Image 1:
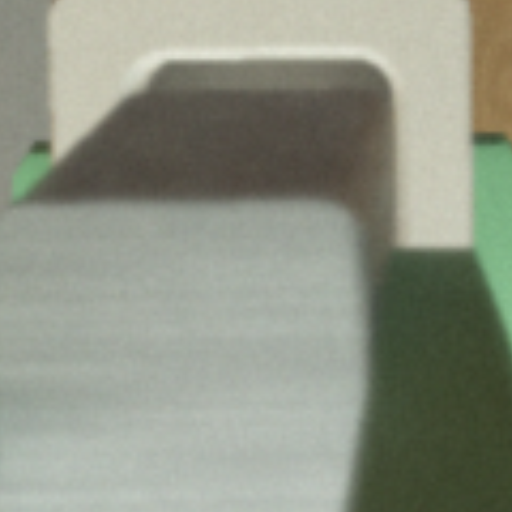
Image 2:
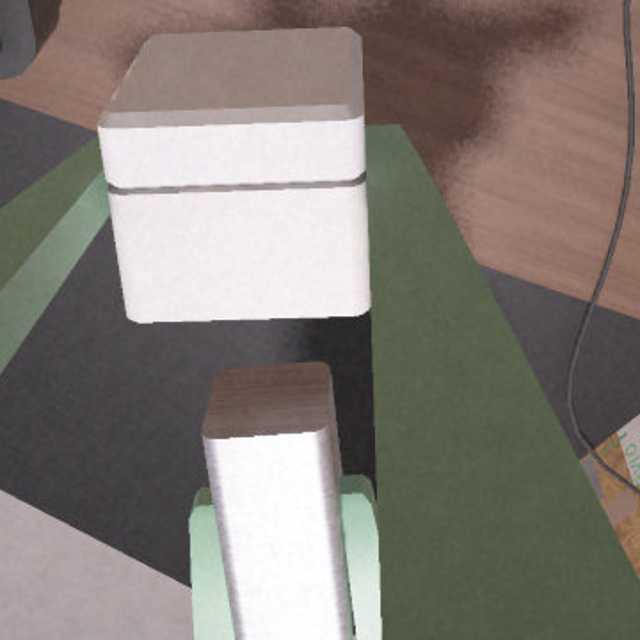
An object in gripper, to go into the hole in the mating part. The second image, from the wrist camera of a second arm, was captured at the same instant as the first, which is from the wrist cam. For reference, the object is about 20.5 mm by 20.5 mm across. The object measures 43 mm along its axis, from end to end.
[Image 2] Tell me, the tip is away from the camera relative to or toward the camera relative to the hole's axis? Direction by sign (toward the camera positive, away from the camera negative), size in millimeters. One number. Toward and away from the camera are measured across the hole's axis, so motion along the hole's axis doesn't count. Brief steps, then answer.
Tip at (268, 398), hole at (257, 254)
Gap along the axis ≈ 27.7 mm
Pushed straight in, it lands at (255, 256)
Its miss has a component of 1.6 px toward the camera
Scale that way ≈ 3.33 px/mm
Offset = 1.6 / 3.33 = 0.5 mm
So: 0.5

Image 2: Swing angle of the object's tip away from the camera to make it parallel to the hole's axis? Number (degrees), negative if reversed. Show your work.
Tip at (268, 398)
30 mm back along its center line: (288, 544)
If it were straight, that would be at (280, 532)
The difference has a component of 13.9 px toward the camera
At about 4.44 px/mm, that's 13.9 / 4.44 = 3.1 mm
Its rear end leans asin(3.1 / 30) = 6° that way, so its tip points away from the camera
So: -6

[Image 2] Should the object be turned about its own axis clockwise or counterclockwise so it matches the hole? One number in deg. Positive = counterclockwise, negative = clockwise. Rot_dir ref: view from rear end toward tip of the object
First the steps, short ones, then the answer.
Across its tip, its midline runs from (208, 402) to (329, 393)
Matched to the hole, that would run from (208, 402) to (329, 393)
So it's rolled about 0°
So: 0

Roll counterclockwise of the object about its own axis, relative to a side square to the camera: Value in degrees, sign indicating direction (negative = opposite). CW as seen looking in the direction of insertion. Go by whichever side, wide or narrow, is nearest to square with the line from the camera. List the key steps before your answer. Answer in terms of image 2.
Across its tip, its midline runs from (208, 402) to (329, 393)
Square to the camera, that would run from (207, 408) to (328, 388)
So it's rolled about 9° counterclockwise
So: 9
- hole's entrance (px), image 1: (263, 192)
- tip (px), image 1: (253, 231)
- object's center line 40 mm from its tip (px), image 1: (187, 375)
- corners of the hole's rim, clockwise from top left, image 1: (125, 61), (394, 56), (400, 322), (133, 328)
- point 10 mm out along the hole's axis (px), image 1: (259, 203)
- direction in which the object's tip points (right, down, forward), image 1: [0.02, -0.19, 0.98]
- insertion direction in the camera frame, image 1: [-0.03, -0.09, 1.00]
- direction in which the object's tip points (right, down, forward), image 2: [-0.10, -0.95, -0.29]
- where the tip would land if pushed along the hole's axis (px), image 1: (266, 198)

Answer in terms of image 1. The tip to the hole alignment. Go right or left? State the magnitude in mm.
left, 0.3 mm

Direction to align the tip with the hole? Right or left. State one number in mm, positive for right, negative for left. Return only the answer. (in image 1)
-0.3
